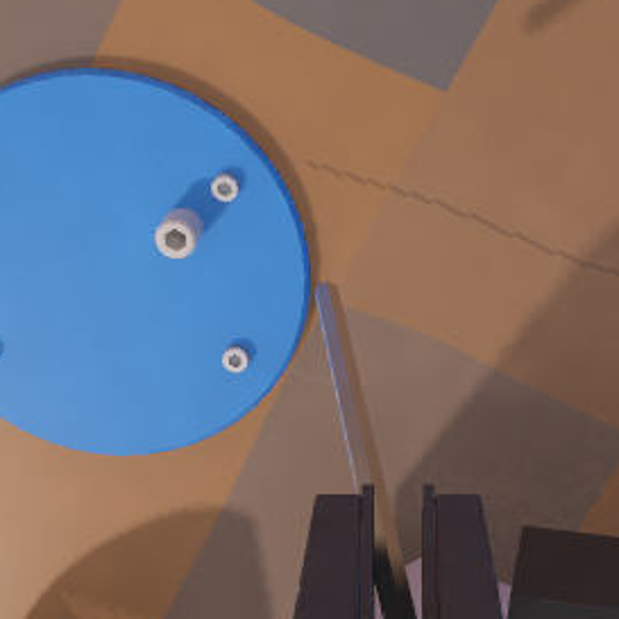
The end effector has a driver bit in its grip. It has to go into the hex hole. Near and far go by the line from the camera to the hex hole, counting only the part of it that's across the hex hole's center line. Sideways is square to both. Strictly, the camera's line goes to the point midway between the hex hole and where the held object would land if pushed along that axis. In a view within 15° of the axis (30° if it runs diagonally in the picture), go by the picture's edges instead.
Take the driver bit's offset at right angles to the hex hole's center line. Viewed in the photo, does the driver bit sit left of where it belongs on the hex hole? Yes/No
No
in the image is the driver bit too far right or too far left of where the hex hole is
too far right
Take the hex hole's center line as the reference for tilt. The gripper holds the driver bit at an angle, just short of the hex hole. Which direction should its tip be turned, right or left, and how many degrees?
Right, 16 degrees
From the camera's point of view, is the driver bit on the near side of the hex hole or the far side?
The near side.
